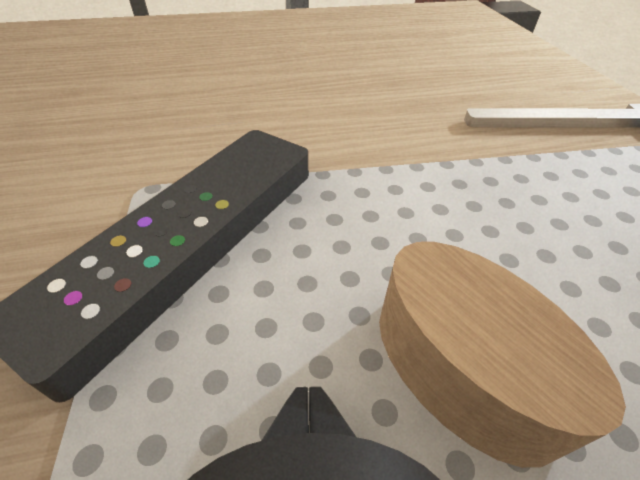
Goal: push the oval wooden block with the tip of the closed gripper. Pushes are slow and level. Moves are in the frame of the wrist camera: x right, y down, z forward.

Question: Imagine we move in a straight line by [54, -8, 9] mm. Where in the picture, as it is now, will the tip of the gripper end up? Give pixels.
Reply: [438, 364]

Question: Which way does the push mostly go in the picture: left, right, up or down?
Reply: right

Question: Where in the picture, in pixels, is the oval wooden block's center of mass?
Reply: [475, 346]

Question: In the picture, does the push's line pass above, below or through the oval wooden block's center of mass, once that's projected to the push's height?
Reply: Through it

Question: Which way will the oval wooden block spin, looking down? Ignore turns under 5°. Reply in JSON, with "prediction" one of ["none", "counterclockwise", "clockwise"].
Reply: {"prediction": "none"}

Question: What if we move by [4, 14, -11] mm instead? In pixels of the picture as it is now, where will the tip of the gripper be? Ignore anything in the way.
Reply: [318, 444]

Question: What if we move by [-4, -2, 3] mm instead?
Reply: [298, 385]
